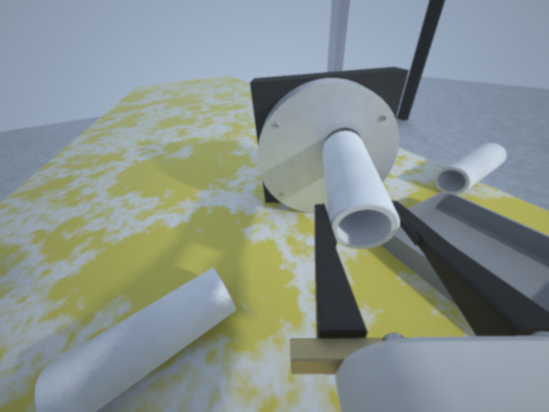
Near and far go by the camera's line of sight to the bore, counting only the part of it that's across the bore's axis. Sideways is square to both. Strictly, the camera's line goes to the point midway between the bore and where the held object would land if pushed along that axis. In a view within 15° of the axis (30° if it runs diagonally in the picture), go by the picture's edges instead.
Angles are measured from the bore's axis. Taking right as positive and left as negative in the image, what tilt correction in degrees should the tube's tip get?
-5°
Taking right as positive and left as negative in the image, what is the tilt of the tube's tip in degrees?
5°
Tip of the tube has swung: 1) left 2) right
2
